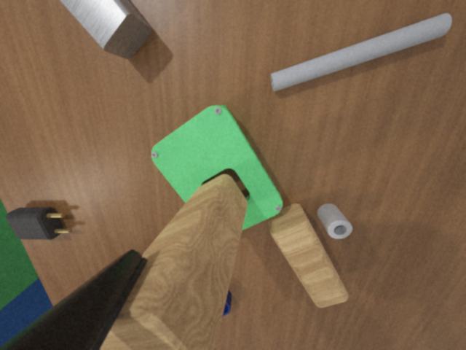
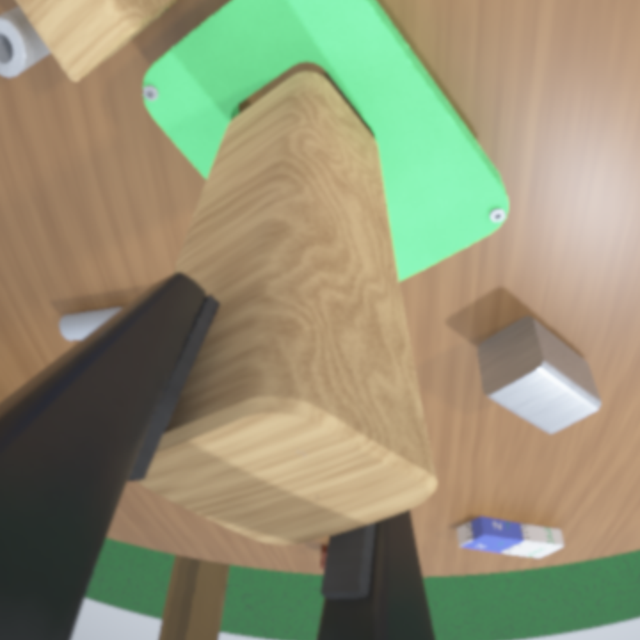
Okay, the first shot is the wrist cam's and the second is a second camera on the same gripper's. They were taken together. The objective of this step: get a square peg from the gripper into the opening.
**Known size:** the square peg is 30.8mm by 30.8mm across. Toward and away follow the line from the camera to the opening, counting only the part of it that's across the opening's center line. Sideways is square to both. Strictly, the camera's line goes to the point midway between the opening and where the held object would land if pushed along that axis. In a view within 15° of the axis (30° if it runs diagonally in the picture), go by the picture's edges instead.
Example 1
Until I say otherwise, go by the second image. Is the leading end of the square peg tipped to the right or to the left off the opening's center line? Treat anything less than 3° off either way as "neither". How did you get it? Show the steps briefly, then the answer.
Leading end at (301, 142)
50 mm back along its center line: (288, 276)
If it were straight, that would be at (258, 278)
The difference has a component of 28.3 px to the right
At about 5.83 px/mm, that's 28.3 / 5.83 = 4.9 mm
Its rear end leans asin(4.9 / 50) = 6° that way, so its leading end points to the left
=> left

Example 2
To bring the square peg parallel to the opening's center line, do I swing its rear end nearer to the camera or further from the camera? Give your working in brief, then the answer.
If it were straight, the square peg would be seen about 30° from end-on
It's seen about 28° from end-on
Its rear end leans 30 - 28 = 2° nearer to the camera, so its leading end points further from the camera
=> further

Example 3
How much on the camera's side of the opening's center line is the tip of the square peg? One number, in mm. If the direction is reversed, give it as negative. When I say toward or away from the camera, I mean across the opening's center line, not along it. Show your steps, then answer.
The second image: leading end at (301, 142), opening at (302, 131)
The first image: leading end at (222, 197), opening at (225, 191)
Let g be the gap along the axis, d the offset away from the second image's camera, and s the offset to the right in the second image
s ≈ 0.9 mm
In the second image it looks 2.7 mm out along the axis: 0.49 g + 0.87 d - 0.01 s = 2.7
In the first image it looks 4.7 mm out along the axis: 0.47 g - 0.87 d - 0.14 s = 4.7
Solving: g = 7.8 mm, d = -1.3 mm
=> 1.3
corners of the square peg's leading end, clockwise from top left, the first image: (196, 189), (227, 172), (248, 205), (217, 219)
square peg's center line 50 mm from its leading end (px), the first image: (196, 247)
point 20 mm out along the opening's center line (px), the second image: (288, 170)
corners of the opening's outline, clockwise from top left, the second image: (221, 115), (312, 51), (385, 145), (294, 200)
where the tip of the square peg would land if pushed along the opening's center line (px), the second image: (306, 128)
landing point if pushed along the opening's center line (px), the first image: (223, 192)

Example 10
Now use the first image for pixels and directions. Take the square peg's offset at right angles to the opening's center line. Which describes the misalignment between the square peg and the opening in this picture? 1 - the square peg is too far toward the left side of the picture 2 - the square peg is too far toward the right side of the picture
1
